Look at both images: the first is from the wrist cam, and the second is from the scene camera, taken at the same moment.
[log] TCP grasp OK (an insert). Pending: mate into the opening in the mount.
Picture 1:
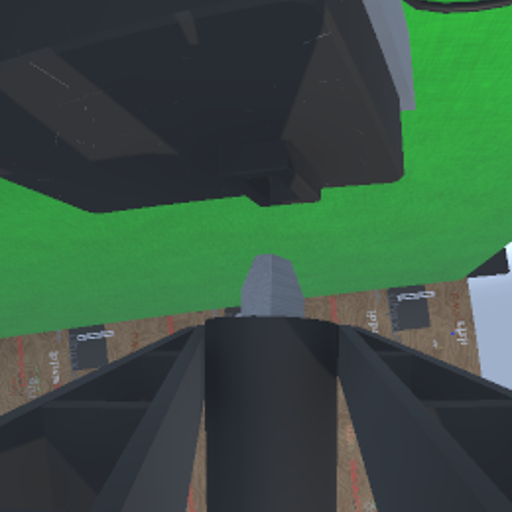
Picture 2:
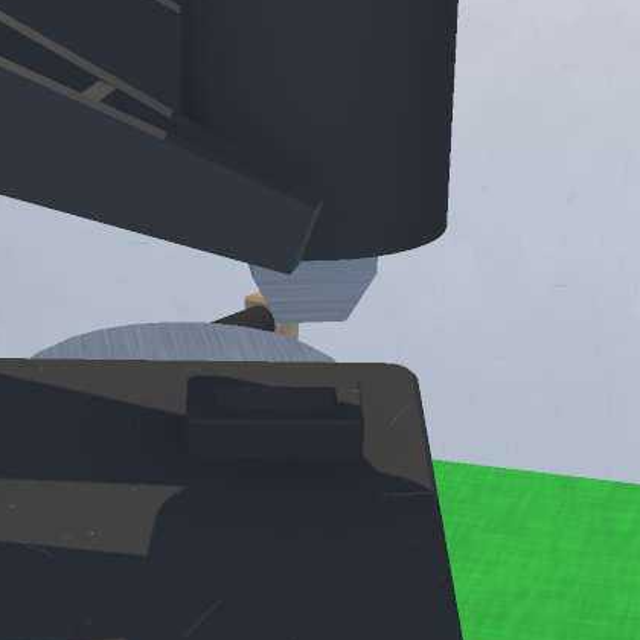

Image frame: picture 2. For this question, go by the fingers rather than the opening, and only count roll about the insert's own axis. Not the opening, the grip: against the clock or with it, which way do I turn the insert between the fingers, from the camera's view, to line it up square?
with
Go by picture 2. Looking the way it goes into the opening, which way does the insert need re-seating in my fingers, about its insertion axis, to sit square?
Clockwise
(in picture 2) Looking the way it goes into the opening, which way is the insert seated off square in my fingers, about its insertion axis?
Counterclockwise
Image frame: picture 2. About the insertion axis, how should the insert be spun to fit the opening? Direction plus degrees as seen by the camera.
CW 7.0°
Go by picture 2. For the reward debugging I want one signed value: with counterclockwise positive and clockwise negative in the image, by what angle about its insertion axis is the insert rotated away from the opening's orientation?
7.0°
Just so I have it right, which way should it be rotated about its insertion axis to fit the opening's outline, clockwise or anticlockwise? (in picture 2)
Clockwise
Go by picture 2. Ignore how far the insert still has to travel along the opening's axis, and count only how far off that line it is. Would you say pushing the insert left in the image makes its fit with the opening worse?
No
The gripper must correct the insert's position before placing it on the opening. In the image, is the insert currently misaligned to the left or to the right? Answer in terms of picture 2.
To the right
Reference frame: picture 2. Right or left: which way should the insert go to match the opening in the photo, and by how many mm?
Left, 4.2 mm
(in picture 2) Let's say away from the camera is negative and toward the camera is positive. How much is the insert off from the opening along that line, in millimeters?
+1.2 mm
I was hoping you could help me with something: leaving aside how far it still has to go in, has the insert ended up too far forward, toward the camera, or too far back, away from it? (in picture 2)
forward
